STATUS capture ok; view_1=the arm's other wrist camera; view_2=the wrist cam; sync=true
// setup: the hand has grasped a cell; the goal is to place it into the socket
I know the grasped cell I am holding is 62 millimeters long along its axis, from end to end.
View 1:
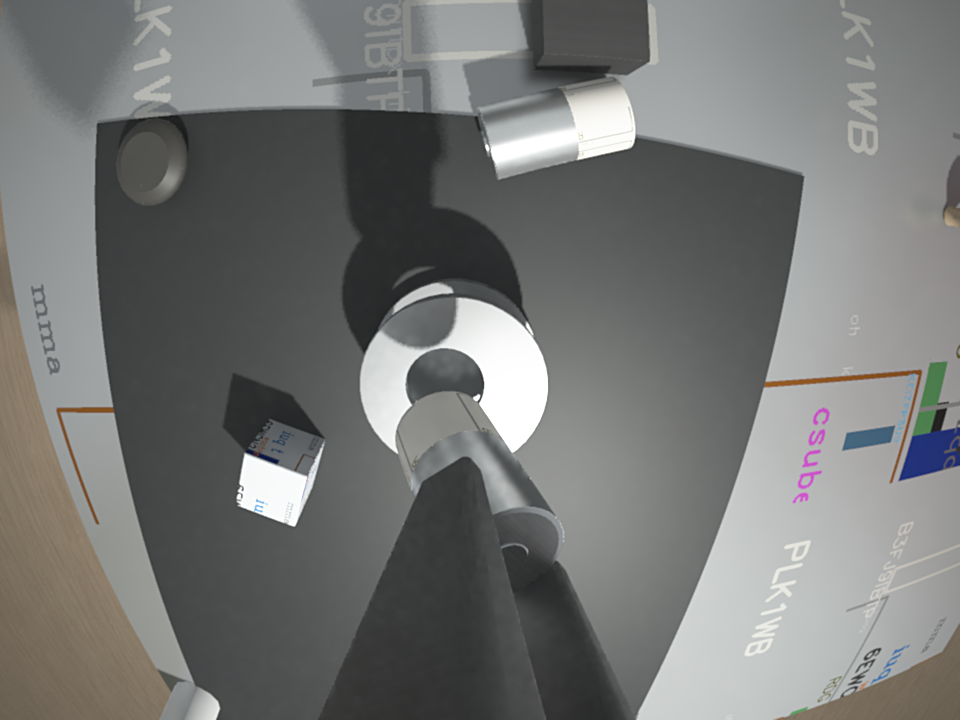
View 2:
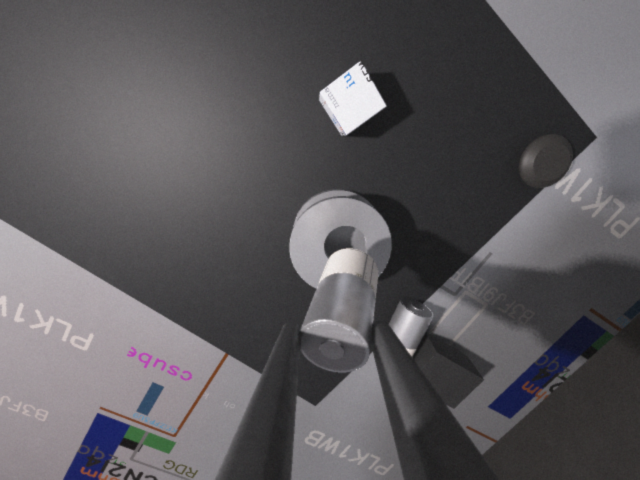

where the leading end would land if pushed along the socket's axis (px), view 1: [445, 386]
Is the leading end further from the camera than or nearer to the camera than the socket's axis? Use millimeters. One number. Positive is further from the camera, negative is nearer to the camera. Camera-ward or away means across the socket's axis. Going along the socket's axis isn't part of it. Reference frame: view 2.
0
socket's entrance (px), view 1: [445, 386]
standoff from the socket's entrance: 44 mm
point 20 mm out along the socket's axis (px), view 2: [348, 256]
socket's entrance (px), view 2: [345, 246]
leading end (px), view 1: [442, 433]
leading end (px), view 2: [351, 270]
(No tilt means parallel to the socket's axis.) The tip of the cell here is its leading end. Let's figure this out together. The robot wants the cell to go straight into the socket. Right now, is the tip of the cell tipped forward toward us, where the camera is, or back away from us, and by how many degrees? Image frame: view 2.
Forward toward us, 6 degrees.
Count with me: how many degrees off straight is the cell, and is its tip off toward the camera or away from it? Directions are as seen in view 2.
6 degrees, toward the camera.
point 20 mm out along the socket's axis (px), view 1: [443, 405]
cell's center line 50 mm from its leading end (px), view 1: [491, 529]
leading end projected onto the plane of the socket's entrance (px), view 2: [345, 246]
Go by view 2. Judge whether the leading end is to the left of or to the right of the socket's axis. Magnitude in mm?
0 mm
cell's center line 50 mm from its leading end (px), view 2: [337, 330]
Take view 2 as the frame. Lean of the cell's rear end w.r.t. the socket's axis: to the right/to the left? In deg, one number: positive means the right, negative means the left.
-17
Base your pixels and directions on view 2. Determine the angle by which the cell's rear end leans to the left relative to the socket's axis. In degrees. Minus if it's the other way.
17
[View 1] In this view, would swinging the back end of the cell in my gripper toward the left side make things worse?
No
